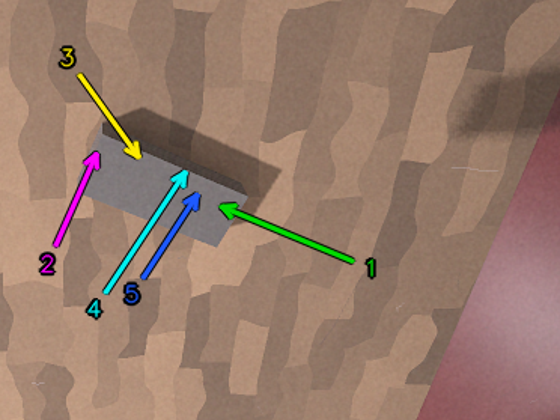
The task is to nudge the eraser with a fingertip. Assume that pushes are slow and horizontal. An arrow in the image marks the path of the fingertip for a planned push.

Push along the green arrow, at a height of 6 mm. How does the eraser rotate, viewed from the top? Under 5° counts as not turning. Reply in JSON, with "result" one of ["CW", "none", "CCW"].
{"result": "none"}
